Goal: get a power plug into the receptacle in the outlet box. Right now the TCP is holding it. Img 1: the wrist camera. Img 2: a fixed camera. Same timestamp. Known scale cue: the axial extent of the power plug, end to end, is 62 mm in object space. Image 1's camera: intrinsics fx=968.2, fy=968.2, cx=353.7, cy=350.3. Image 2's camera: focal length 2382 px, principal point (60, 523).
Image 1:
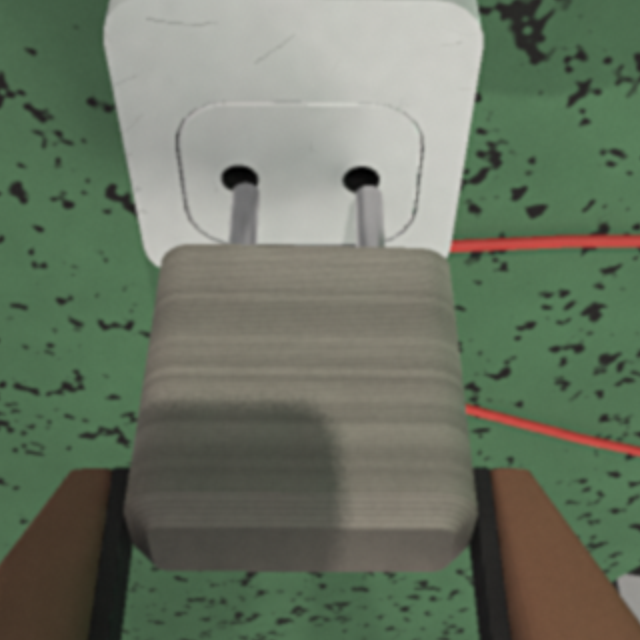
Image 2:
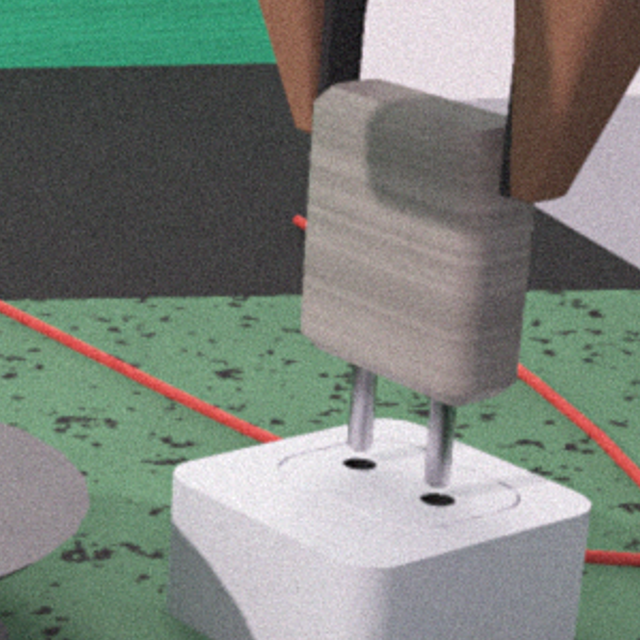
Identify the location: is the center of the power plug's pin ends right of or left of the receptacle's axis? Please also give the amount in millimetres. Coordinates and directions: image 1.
1.1 mm right
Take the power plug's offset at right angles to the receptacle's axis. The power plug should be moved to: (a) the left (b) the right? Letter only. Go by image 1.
a
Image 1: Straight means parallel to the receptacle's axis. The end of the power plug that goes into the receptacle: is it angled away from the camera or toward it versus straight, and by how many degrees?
Away from the camera, 2°
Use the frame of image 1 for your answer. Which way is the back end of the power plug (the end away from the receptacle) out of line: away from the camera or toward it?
Toward it
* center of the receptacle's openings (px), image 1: (300, 179)
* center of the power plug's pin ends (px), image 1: (307, 193)
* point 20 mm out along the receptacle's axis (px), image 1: (299, 274)
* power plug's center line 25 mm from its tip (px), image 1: (305, 313)
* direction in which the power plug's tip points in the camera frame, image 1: [-0.02, -0.77, 0.63]
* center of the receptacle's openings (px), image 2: (397, 481)
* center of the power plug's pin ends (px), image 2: (397, 465)
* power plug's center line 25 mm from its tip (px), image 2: (408, 324)
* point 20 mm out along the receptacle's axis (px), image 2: (408, 368)
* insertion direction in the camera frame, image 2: [-0.03, 0.92, 0.38]
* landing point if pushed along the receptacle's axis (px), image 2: (396, 478)
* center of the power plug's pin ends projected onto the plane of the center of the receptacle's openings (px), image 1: (307, 182)
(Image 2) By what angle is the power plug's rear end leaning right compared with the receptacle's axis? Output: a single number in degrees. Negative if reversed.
-1
